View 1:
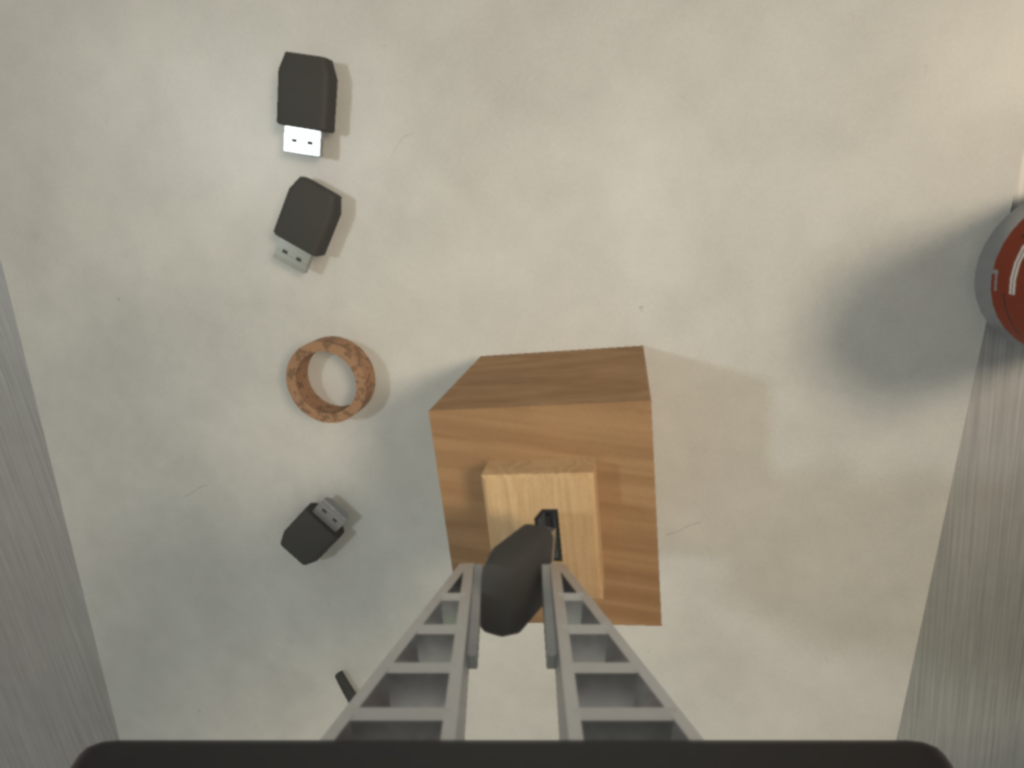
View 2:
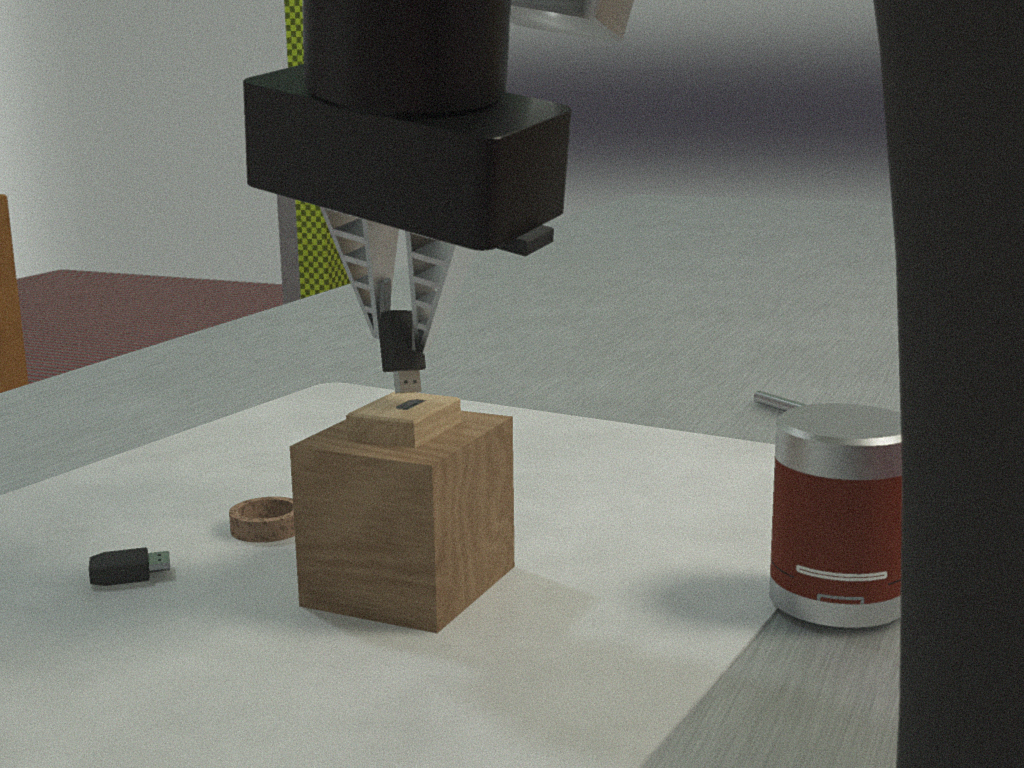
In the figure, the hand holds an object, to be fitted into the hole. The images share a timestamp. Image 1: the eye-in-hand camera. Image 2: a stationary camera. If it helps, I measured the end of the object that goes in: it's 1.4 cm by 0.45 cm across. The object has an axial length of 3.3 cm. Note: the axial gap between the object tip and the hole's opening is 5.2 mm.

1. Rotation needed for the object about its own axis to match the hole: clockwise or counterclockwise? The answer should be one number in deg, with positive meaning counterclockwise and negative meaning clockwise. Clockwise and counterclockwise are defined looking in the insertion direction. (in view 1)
7
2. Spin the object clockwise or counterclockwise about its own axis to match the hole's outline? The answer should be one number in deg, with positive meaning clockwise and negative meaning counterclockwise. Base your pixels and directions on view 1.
-7
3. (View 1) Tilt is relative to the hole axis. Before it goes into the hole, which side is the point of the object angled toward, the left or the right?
It's angled toward the right.
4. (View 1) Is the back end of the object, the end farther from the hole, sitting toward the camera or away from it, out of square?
Toward the camera
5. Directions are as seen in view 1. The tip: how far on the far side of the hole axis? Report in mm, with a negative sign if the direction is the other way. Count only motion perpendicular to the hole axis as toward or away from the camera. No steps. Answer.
1.7
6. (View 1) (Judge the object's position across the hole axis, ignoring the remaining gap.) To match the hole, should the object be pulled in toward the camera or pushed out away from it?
Pulled in
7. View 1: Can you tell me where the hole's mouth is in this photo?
(548, 535)
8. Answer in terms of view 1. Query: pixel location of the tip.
(546, 551)
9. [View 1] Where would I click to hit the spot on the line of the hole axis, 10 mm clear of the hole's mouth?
(543, 555)
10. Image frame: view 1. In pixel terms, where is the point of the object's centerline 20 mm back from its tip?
(518, 578)
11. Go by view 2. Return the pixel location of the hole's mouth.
(409, 404)
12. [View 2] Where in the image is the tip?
(406, 392)
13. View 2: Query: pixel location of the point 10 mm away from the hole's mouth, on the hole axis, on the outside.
(408, 380)
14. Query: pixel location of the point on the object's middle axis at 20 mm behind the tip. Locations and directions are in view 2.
(401, 343)
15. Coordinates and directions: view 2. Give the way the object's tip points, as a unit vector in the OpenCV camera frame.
[0.10, 0.99, -0.04]
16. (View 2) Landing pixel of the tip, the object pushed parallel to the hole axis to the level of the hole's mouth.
(407, 405)
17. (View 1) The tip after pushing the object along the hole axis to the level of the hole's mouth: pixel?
(548, 541)
